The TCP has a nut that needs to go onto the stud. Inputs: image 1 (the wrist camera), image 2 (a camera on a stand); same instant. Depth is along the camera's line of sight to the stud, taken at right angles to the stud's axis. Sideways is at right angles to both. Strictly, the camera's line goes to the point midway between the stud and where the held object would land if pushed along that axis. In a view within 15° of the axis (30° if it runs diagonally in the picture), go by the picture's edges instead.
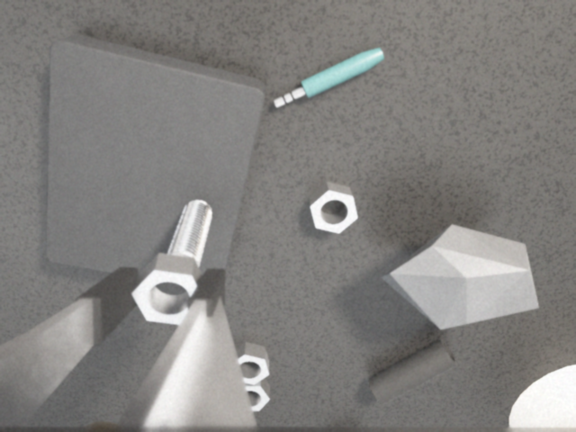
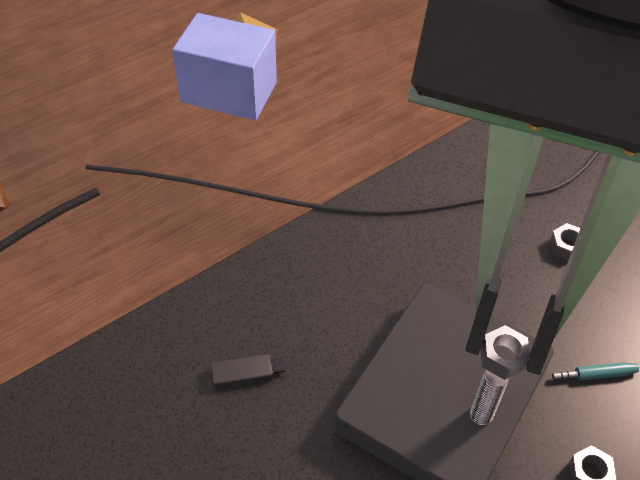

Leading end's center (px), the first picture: (173,279)
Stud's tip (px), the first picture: (181,266)
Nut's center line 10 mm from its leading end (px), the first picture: (169,298)
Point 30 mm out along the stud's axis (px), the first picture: (163,322)
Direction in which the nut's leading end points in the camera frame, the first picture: [-0.10, -0.47, 0.88]
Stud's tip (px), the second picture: (497,375)
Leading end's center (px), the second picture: (501,358)
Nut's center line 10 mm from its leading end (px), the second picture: (507,347)
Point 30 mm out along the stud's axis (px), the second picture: (510,341)
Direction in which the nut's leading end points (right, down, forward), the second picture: [-0.08, 0.59, 0.80]
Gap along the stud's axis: 11.5 mm
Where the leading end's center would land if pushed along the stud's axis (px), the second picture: (496,370)
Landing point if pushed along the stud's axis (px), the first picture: (179,260)

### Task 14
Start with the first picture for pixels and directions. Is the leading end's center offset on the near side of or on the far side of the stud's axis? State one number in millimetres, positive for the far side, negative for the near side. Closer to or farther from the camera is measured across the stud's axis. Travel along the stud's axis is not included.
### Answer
-2.1

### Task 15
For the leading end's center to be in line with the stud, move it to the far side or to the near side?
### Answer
Far side

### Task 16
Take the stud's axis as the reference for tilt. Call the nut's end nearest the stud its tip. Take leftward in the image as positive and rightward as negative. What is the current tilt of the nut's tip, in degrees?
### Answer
4°

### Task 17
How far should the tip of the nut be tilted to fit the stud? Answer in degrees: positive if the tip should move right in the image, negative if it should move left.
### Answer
+4°

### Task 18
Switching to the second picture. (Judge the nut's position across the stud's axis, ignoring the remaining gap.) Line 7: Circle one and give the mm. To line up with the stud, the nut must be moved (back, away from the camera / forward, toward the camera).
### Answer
Forward, toward the camera, 2.4 mm
